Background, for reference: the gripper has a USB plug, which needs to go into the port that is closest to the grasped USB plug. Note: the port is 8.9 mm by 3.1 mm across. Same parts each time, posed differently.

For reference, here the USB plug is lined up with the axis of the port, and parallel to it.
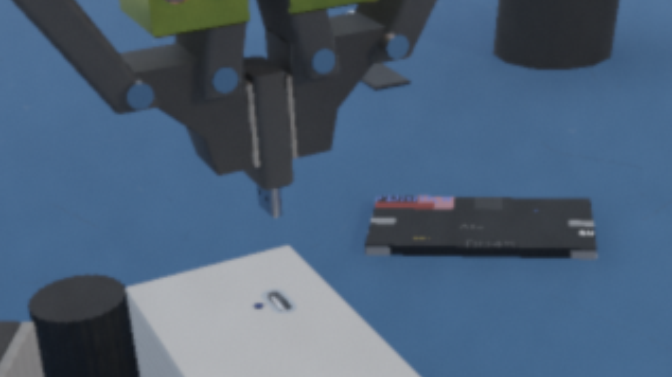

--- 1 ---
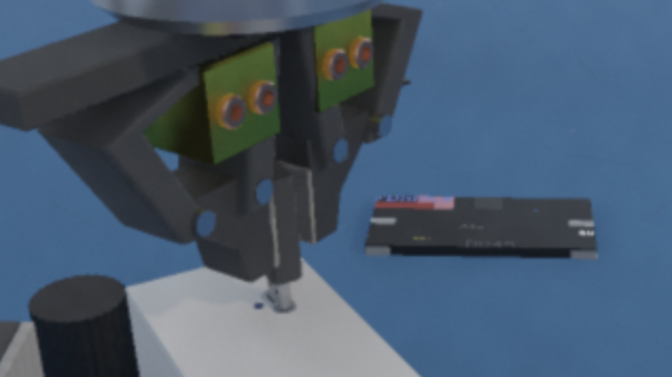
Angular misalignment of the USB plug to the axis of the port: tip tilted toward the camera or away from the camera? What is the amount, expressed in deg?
0 degrees

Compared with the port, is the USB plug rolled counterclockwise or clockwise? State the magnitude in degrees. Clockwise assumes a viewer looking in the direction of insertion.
0 degrees

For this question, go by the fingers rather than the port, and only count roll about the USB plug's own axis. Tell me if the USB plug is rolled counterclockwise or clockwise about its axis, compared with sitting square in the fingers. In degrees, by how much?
27 degrees clockwise

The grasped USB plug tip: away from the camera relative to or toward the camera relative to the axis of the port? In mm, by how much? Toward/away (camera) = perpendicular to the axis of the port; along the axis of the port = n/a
0.0 mm

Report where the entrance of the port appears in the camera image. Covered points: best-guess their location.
[278, 301]

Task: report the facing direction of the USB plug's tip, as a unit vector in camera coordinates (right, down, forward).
[0.03, 0.88, 0.46]

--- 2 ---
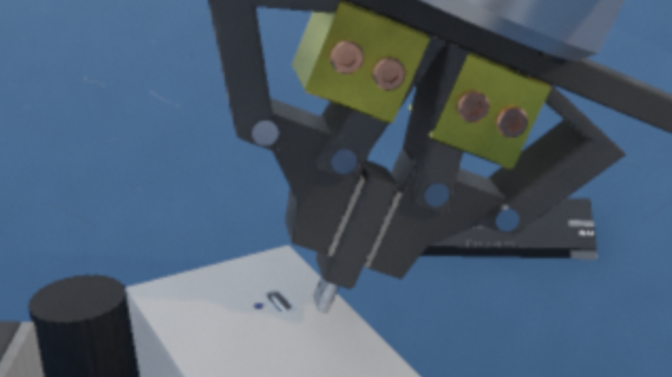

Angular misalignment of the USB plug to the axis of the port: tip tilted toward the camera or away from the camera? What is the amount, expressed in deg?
7 degrees toward

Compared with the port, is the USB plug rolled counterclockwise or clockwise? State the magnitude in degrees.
17 degrees clockwise

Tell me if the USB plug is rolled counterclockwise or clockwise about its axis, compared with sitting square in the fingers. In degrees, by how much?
0 degrees

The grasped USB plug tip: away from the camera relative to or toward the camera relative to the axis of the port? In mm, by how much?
8.5 mm toward

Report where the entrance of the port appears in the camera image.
[278, 301]

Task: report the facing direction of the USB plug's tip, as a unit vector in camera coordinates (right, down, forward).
[-0.40, 0.88, 0.27]

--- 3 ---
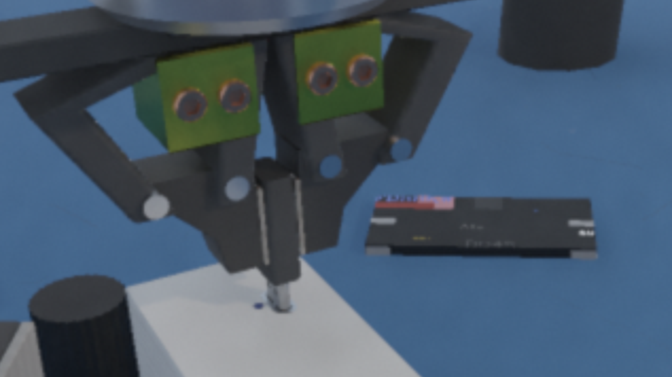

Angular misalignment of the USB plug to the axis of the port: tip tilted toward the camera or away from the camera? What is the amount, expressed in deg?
0 degrees

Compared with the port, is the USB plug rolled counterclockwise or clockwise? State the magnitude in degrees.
0 degrees

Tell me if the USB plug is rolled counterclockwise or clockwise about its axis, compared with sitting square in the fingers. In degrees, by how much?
0 degrees

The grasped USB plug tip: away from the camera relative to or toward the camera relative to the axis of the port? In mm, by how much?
0.1 mm toward

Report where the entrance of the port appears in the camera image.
[278, 301]

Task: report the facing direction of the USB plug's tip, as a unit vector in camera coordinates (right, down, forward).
[0.03, 0.89, 0.46]

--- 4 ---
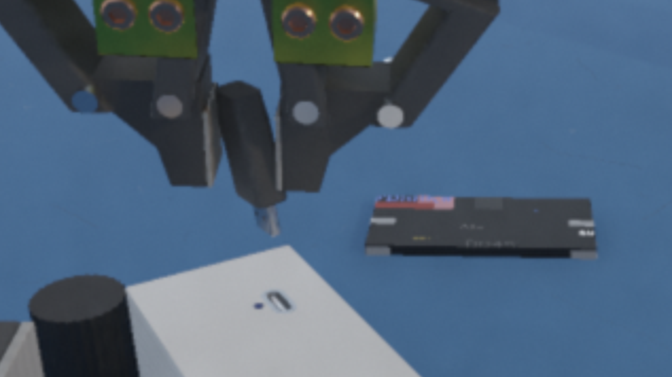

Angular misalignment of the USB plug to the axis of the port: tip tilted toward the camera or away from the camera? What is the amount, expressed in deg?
4 degrees toward

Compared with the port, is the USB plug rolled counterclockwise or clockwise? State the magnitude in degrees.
2 degrees counterclockwise

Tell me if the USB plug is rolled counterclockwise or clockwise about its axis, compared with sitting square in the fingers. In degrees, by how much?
31 degrees counterclockwise

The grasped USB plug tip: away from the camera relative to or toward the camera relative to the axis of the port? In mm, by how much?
1.8 mm away

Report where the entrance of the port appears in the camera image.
[278, 301]

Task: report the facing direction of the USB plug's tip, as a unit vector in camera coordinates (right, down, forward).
[0.16, 0.89, 0.42]

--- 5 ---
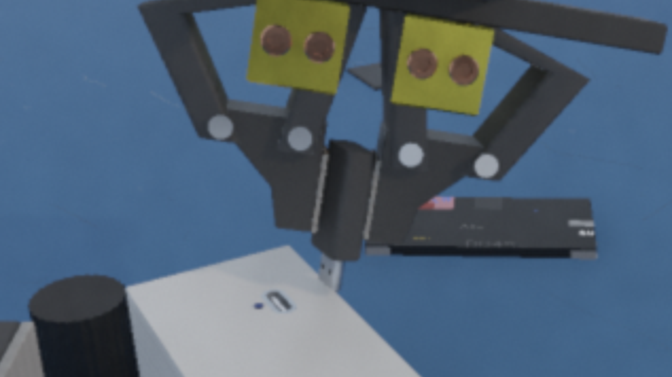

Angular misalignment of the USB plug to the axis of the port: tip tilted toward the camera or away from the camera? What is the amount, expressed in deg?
11 degrees toward

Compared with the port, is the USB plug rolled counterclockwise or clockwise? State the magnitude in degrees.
2 degrees clockwise

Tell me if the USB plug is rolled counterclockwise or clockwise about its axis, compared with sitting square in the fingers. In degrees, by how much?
20 degrees counterclockwise

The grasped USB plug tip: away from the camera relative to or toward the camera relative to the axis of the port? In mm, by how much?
2.9 mm away

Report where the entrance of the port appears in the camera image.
[278, 301]

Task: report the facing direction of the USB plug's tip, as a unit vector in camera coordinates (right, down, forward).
[-0.17, 0.95, 0.26]

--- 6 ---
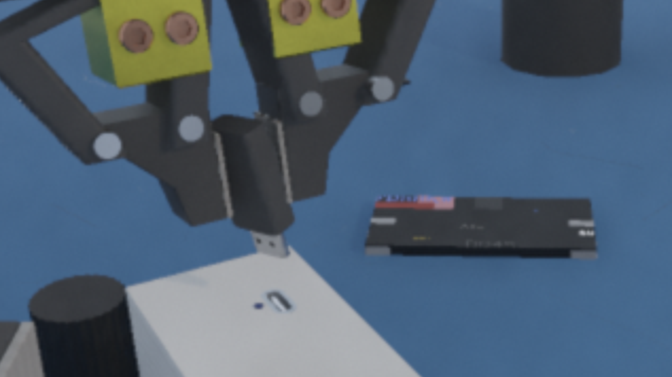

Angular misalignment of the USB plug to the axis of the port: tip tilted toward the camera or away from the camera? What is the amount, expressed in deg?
4 degrees away

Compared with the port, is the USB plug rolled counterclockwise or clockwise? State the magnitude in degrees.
25 degrees counterclockwise

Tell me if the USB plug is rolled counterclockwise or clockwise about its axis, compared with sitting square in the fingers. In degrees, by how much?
25 degrees counterclockwise

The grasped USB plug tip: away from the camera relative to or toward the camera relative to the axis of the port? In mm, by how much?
1.4 mm away

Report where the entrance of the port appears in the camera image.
[278, 301]

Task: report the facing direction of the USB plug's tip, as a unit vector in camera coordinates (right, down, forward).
[0.20, 0.83, 0.53]

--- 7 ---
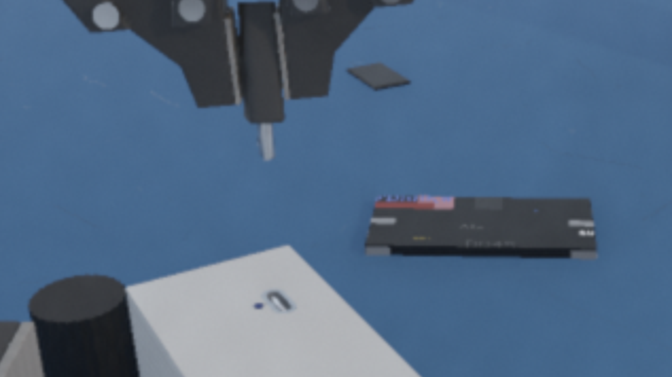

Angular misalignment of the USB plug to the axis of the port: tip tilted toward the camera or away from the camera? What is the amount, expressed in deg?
15 degrees toward

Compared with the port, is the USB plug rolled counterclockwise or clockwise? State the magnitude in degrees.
14 degrees clockwise

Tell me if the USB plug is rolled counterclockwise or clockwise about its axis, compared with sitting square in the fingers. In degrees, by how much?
10 degrees counterclockwise

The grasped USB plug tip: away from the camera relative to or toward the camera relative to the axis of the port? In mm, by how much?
2.7 mm away

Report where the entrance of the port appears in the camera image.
[278, 301]

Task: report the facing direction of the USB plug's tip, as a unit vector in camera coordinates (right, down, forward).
[0.04, 0.97, 0.22]
